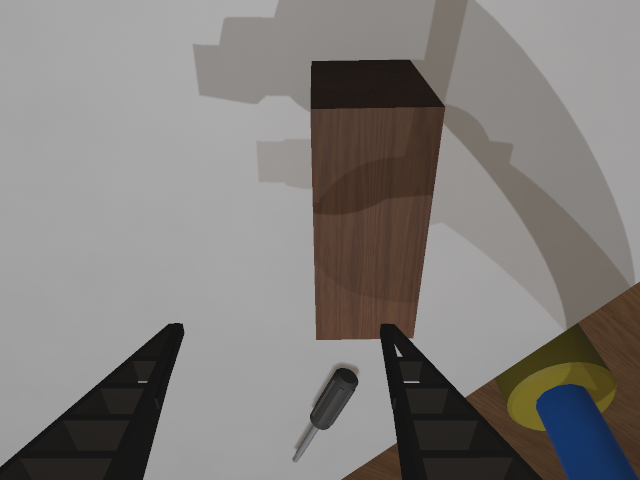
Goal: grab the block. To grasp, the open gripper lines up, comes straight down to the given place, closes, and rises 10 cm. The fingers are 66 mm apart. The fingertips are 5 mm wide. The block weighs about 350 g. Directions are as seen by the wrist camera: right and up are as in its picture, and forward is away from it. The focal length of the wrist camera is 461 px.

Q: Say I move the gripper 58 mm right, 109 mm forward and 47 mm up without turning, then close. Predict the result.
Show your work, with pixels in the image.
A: Open fingertips: (341, 210) and (456, 210)
Their height above the table: 38 mm
Way in: a finger hits the block at (344, 259).
Answer: A finger hits the block on the way in.

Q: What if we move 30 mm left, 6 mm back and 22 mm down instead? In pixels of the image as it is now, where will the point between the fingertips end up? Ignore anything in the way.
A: (186, 399)

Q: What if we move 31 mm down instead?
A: (282, 420)

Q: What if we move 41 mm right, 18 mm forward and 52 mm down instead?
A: (394, 457)

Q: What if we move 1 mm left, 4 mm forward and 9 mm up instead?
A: (280, 301)
